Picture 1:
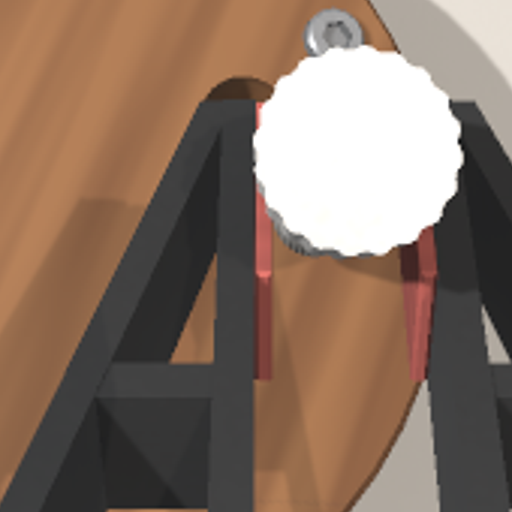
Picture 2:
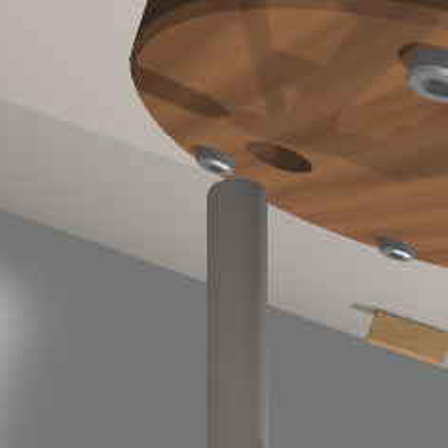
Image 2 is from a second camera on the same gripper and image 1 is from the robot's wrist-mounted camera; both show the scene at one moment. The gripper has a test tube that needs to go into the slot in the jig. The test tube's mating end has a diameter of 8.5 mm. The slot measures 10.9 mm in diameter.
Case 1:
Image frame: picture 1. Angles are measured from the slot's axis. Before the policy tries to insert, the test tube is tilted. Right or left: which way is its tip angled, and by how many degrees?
Right, 19 degrees
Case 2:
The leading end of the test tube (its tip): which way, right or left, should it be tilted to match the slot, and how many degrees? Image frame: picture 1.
Left, 19°
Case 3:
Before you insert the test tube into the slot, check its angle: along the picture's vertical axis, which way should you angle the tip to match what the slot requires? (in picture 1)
Down
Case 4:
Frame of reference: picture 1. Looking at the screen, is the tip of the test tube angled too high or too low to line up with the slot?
Too high
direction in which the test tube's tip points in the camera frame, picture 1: [0.00, 0.21, 0.98]
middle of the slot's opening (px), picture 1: [247, 125]
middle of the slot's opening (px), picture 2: [278, 157]
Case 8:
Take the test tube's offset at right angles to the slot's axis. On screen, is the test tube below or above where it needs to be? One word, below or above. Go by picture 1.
below
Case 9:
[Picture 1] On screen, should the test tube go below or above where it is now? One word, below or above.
above
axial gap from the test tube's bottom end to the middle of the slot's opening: 0.0094 m
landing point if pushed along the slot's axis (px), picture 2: [259, 124]
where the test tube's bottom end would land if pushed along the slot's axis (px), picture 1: [282, 230]
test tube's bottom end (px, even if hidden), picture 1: [314, 213]
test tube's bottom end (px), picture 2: [236, 189]
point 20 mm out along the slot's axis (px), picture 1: [313, 75]
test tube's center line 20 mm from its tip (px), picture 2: [237, 330]
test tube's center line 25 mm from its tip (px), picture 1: [322, 201]
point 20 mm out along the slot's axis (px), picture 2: [235, 282]
